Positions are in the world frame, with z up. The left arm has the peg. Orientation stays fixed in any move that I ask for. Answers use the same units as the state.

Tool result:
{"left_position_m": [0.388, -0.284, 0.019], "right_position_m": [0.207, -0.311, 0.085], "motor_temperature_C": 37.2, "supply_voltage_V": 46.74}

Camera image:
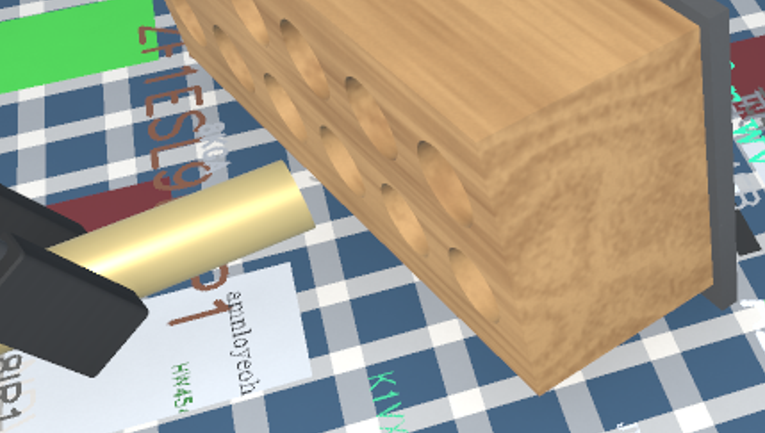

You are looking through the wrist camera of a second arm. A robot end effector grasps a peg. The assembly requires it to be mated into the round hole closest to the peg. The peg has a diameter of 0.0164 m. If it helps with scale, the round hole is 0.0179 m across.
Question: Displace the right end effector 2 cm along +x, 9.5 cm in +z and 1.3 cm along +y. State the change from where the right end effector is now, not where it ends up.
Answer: [0.020, 0.013, 0.095]
